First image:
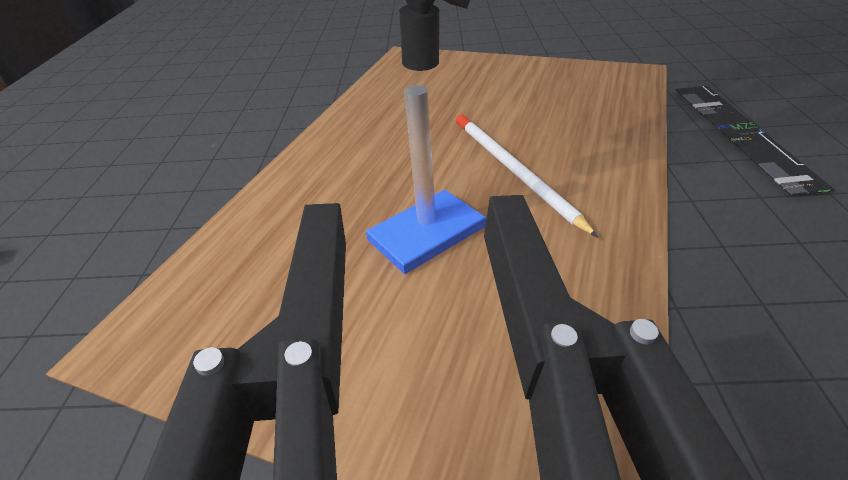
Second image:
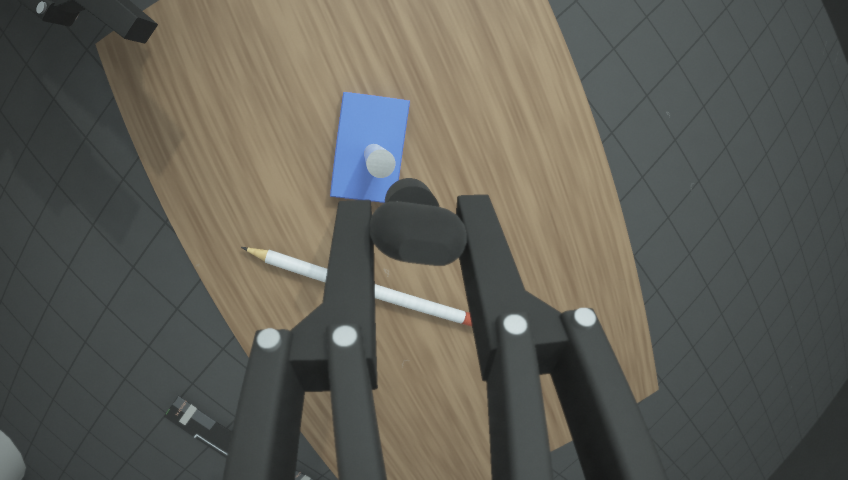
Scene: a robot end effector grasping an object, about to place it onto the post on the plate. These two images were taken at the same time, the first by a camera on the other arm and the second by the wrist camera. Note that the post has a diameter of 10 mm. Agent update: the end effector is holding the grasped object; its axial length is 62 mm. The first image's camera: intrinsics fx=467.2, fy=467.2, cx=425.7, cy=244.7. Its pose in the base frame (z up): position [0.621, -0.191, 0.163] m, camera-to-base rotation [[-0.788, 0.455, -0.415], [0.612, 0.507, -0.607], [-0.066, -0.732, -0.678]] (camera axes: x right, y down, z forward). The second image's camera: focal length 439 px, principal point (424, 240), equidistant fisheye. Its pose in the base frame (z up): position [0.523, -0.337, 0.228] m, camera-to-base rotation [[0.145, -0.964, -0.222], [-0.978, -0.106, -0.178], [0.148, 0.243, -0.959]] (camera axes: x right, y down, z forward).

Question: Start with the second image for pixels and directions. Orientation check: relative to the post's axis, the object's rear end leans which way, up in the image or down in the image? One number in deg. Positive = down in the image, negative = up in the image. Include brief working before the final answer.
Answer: Leading end at (408, 201)
50 mm back along its center line: (420, 238)
If it were straight, that would be at (433, 236)
The difference has a component of 1.1 px down in the image
At about 4.3 px/mm, that's 1.1 / 4.3 = 0.3 mm
Its rear end leans asin(0.3 / 50) = 0° that way
Final answer: 0

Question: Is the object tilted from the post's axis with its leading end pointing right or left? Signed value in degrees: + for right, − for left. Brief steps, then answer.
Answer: Leading end at (408, 201)
50 mm back along its center line: (420, 238)
If it were straight, that would be at (433, 236)
The difference has a component of 13.8 px left
At about 4.38 px/mm, that's 13.8 / 4.38 = 3.2 mm
Its rear end leans asin(3.2 / 50) = 4° that way, so its leading end points right
Final answer: 4

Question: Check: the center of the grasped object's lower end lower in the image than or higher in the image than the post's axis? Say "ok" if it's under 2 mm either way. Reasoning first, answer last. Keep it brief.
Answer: Leading end at (408, 201), post at (381, 163)
Gap along the axis ≈ 5.4 mm
Pushed straight on, it lands at (406, 199)
Its miss has a component of 36.3 px down in the image
Scale that way ≈ 2.87 px/mm
Offset = 36.3 / 2.87 = 12.6 mm
Final answer: Lower

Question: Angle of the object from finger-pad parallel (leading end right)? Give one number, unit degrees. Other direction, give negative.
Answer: 0
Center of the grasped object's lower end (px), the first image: (420, 62)
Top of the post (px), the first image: (415, 90)
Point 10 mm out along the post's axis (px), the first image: (413, 66)
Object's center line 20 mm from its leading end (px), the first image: (419, 14)
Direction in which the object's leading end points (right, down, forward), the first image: [0.02, 0.71, 0.71]
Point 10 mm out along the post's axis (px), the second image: (382, 165)
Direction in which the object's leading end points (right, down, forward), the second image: [-0.09, -0.25, 0.96]
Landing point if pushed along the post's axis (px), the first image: (421, 75)

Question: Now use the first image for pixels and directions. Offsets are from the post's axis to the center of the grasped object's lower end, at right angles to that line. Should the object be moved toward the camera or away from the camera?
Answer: toward the camera

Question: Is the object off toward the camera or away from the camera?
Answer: away from the camera
